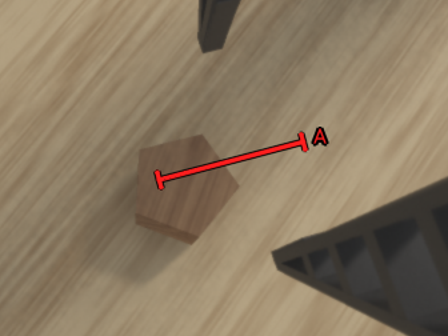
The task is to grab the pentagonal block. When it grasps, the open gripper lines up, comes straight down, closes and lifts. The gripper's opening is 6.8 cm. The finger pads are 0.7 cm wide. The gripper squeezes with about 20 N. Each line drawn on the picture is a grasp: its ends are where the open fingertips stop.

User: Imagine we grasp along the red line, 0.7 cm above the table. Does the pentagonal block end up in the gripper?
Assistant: No.
